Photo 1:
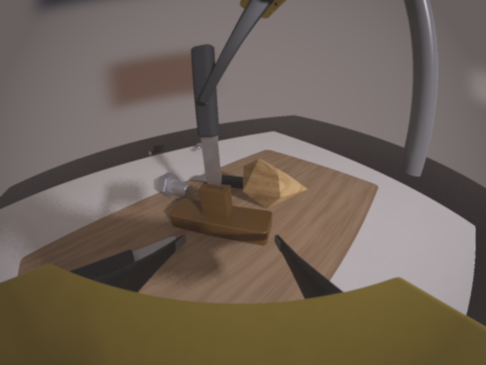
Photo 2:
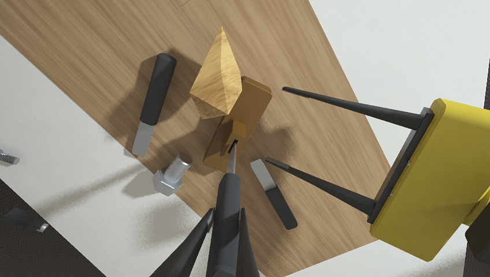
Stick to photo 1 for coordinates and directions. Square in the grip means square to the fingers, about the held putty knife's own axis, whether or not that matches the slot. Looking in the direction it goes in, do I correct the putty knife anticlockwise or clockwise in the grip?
anticlockwise
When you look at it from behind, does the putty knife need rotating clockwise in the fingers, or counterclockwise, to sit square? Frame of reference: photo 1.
counterclockwise
